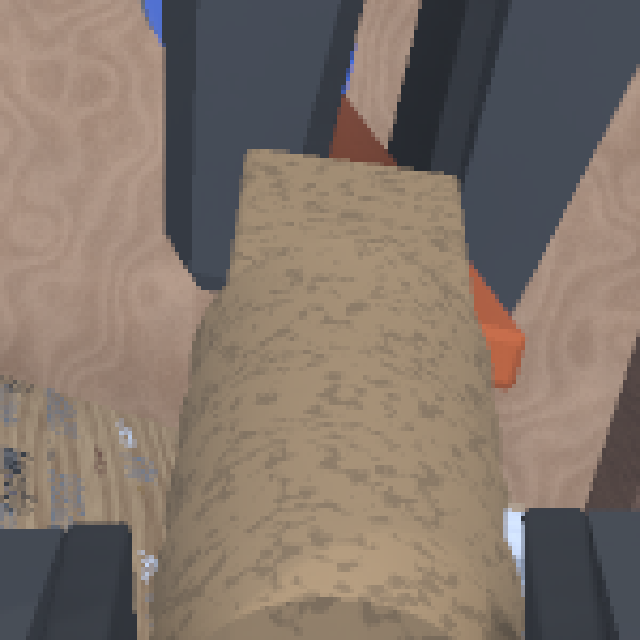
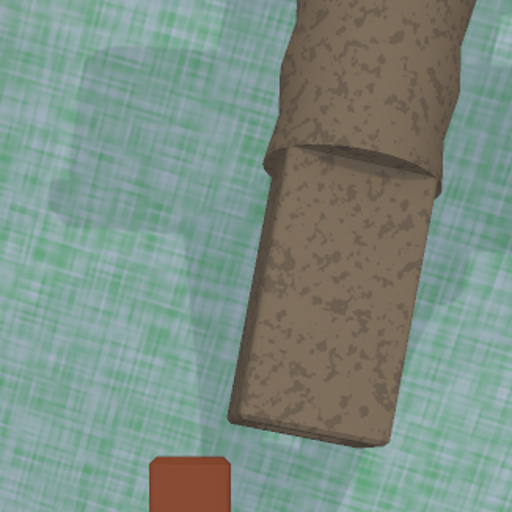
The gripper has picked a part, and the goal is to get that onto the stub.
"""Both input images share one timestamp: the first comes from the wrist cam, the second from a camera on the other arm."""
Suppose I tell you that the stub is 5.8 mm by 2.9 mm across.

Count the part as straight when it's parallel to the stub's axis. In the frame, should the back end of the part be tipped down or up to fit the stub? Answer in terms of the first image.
up

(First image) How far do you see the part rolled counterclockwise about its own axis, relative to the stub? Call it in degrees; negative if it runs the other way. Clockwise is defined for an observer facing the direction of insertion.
+7

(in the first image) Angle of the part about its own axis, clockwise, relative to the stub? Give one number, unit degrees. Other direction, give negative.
-7
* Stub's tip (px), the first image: (465, 354)

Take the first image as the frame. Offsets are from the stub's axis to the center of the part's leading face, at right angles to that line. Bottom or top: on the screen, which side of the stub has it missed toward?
top

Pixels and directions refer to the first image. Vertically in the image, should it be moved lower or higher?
Lower
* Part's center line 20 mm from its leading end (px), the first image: (340, 404)
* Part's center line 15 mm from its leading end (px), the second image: (345, 212)

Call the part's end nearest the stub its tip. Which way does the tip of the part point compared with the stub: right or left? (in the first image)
Right

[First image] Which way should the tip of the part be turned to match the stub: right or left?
Left
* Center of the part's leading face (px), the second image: (303, 434)
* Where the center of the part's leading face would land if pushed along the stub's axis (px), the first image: (336, 221)
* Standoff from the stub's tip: 1.7 mm
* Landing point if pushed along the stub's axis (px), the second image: (303, 460)
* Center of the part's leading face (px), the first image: (343, 232)
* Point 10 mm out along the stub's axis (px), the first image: (518, 433)
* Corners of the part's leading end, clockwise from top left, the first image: (246, 145), (460, 174), (439, 319), (227, 290)
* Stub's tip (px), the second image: (190, 456)
